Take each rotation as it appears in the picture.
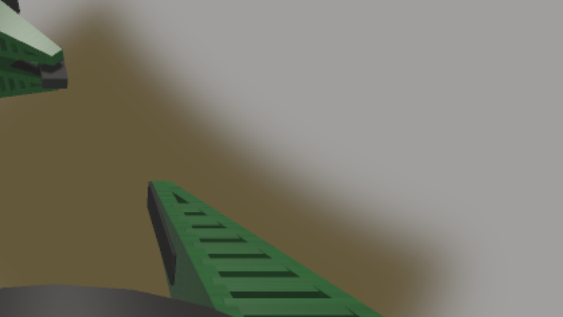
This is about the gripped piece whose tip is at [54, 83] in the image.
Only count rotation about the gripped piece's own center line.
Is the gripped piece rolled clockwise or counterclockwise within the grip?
clockwise
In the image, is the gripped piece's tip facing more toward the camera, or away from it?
toward
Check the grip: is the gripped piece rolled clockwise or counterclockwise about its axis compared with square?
clockwise
